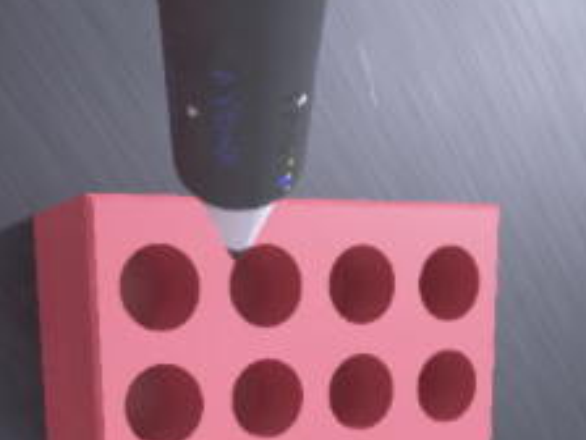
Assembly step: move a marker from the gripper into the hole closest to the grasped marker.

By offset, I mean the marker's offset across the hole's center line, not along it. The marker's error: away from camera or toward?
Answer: Toward the camera.
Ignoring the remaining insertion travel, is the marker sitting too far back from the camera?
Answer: No.
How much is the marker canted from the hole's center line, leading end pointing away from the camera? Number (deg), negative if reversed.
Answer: 22
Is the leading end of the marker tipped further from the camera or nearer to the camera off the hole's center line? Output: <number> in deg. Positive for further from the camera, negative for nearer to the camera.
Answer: 22
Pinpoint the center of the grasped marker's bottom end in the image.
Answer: (236, 256)
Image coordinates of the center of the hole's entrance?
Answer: (160, 287)
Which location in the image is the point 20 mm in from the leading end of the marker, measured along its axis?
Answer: (238, 178)
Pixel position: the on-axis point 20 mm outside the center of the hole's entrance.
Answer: (199, 285)
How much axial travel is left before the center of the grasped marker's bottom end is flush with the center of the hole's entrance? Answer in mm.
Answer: 45.7 mm
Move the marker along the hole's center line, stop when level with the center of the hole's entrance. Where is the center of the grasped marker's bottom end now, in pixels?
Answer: (137, 269)
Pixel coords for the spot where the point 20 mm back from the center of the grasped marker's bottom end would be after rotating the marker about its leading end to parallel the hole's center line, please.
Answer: (301, 248)
